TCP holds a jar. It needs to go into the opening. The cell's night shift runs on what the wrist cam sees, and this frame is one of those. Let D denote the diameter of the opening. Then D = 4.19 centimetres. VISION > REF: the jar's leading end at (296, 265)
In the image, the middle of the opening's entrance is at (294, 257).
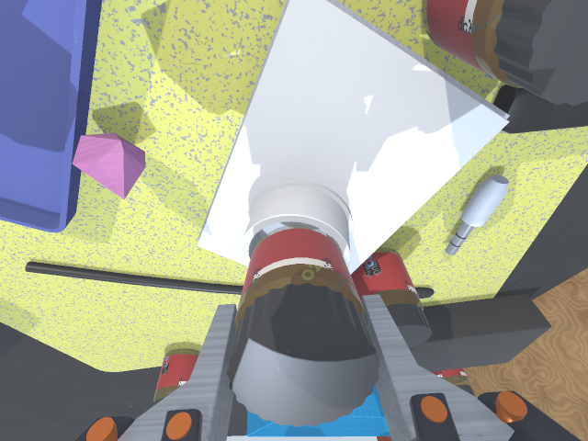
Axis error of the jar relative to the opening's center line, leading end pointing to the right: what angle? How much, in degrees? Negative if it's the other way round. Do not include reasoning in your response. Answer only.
-6

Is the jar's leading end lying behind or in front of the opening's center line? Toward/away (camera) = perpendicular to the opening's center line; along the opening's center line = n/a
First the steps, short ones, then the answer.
Leading end at (296, 265), opening at (294, 257)
Gap along the axis ≈ 6.1 mm
Pushed straight in, it lands at (298, 254)
Its miss has a component of 3.6 px toward the viewer
Scale that way ≈ 1.55 px/mm
Offset = 3.6 / 1.55 = 2.3 mm
Final answer: In front

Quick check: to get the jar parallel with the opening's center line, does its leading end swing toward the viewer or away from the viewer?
Toward

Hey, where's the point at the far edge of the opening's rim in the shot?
(291, 286)

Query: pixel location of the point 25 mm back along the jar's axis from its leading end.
(299, 302)

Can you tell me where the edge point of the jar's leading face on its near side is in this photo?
(300, 227)

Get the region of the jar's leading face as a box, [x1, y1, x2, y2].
[255, 227, 337, 299]

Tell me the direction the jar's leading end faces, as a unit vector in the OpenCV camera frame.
[-0.02, -0.35, 0.93]

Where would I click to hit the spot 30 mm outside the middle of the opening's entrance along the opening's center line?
(286, 318)

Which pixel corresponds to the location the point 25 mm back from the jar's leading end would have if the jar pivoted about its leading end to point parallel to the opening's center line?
(289, 318)
